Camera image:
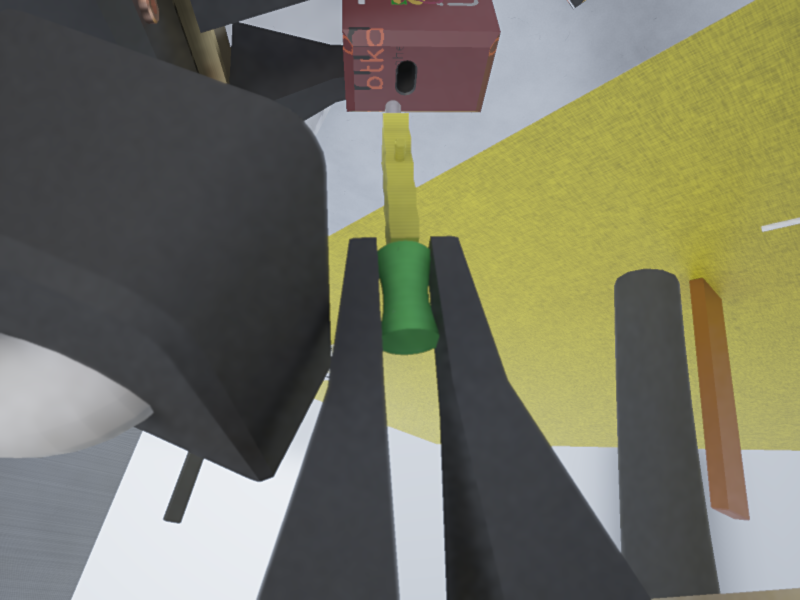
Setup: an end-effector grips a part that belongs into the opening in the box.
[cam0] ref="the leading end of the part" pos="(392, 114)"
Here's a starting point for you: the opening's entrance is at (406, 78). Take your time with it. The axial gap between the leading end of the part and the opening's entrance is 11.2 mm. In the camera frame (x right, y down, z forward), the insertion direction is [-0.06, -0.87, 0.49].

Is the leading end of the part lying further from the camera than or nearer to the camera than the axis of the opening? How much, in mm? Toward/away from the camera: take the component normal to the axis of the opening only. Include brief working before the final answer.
Leading end at (392, 114), opening at (406, 78)
Gap along the axis ≈ 11.2 mm
Pushed straight in, it lands at (389, 75)
Its miss has a component of 4.8 px nearer to the camera
Scale that way ≈ 4.47 px/mm
Offset = 4.8 / 4.47 = 1.1 mm
Answer: 1.1 mm nearer
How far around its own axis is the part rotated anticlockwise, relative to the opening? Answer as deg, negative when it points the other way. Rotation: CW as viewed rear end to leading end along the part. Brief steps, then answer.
Across its leading end, its midline runs from (384, 114) to (399, 114)
Matched to the opening, that would run from (384, 114) to (399, 114)
So it's rolled about 0°
Answer: 0
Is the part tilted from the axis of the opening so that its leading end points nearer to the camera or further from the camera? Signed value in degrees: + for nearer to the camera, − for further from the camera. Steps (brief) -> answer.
If it were straight, the part would be seen about 40° from end-on
It's seen about 40° from end-on
Its rear end leans 40 - 40 = 0°
Answer: 0
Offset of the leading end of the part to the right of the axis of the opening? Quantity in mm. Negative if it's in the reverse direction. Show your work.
Leading end at (392, 114), opening at (406, 78)
Gap along the axis ≈ 11.2 mm
Pushed straight in, it lands at (389, 75)
Its miss has a component of 16.3 px to the left
Scale that way ≈ 5.05 px/mm
Offset = 16.3 / 5.05 = 3.2 mm
Answer: -3.2
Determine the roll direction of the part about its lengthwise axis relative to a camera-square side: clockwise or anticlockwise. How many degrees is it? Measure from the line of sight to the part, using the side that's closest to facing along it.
6° clockwise
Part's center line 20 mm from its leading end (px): (398, 197)
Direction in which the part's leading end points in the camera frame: [-0.05, -0.87, 0.49]
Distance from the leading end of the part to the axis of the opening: 3.4 mm
